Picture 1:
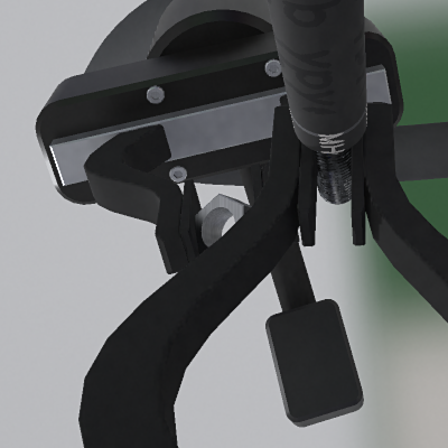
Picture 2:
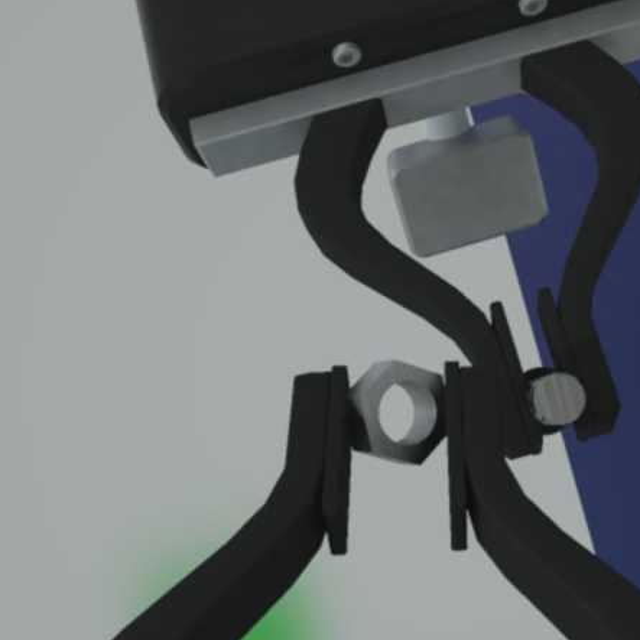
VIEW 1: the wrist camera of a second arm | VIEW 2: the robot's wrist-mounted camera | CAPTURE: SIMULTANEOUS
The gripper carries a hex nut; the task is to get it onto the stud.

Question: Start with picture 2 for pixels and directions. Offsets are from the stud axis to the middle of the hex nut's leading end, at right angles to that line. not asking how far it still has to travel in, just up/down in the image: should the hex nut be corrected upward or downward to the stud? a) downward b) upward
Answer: b
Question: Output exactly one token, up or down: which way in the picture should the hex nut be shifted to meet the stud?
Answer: up
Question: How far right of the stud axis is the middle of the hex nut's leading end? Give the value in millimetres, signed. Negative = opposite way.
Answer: -25.4
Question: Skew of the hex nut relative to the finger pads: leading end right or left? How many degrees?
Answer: Left, 28 deg
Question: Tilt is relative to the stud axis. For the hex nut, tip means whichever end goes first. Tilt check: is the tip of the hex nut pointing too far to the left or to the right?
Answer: left
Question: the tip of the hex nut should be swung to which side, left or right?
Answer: right
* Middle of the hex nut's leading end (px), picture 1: (218,228)
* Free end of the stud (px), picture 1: (338,186)
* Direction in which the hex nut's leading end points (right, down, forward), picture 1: [-0.49, -0.29, -0.82]
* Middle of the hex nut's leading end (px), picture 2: (386,413)
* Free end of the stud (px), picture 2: (560,398)
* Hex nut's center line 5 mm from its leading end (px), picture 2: (402,412)
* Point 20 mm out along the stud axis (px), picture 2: (576,396)
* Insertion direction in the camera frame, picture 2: [0.01, 0.03, 1.00]
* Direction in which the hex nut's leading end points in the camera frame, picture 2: [-0.47, 0.03, 0.88]
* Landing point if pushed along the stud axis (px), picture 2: (390,413)
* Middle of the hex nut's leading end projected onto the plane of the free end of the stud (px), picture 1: (209,211)
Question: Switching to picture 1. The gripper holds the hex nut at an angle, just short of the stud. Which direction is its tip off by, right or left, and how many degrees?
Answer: Left, 28 degrees
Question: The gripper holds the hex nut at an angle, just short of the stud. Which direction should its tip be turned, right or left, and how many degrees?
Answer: Right, 28 degrees
